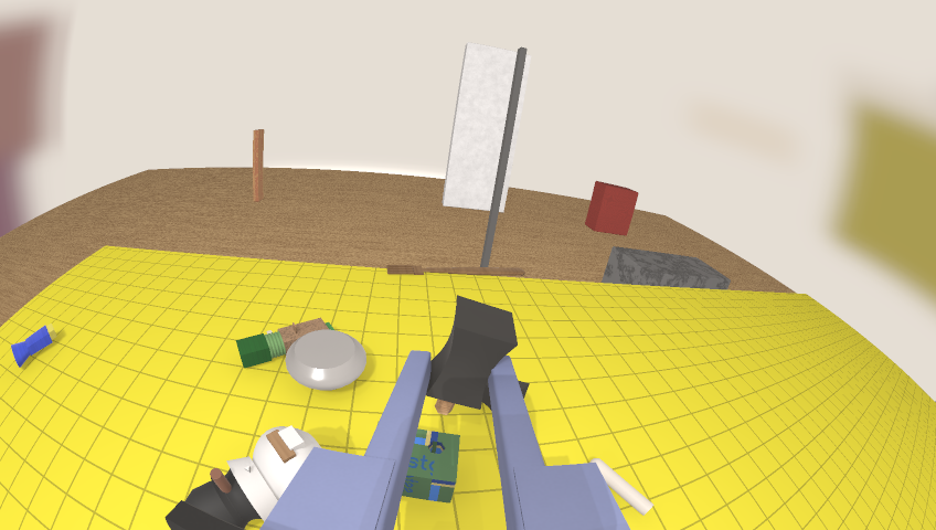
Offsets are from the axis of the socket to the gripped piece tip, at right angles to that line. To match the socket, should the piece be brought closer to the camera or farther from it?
Closer

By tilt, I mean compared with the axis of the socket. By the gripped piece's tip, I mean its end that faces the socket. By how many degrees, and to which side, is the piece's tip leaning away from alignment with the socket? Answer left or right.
11 degrees, left

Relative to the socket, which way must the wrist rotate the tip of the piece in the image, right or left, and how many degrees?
Right, 11 degrees
